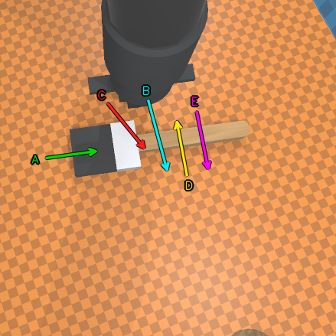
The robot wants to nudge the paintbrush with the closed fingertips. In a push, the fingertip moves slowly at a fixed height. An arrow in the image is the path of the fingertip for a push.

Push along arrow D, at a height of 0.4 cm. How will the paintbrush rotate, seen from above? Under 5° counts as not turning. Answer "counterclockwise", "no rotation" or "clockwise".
counterclockwise
